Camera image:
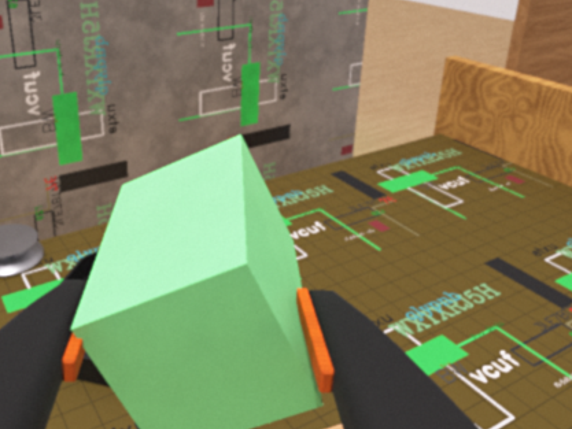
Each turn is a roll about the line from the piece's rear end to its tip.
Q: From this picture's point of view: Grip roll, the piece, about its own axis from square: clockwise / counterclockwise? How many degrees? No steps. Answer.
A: counterclockwise, 28 degrees
